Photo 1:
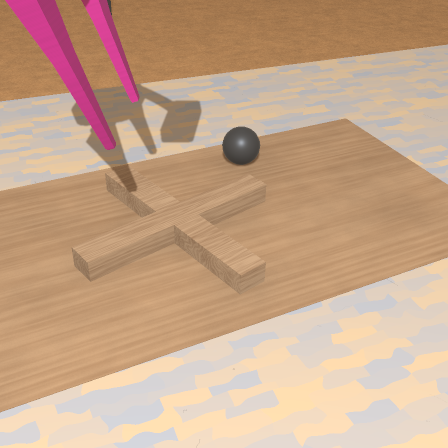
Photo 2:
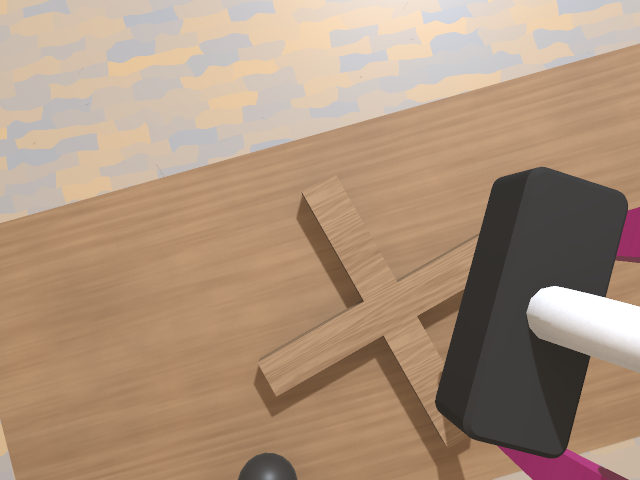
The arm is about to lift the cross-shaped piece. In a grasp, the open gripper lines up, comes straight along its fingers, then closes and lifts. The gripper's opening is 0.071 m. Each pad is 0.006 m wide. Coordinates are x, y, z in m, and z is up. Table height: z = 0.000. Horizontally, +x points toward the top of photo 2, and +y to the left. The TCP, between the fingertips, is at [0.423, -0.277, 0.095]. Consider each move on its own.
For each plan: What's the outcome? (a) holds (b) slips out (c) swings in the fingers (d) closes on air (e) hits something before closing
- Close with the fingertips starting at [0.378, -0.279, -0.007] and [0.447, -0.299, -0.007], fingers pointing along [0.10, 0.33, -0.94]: e
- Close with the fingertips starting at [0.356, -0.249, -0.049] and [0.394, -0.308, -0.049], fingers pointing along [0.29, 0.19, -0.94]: e
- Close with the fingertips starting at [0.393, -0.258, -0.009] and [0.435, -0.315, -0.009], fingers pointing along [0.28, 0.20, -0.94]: e
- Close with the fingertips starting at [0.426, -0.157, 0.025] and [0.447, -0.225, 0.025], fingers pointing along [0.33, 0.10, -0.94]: d
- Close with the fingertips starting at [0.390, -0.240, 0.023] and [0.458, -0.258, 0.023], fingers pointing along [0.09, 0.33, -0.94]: d
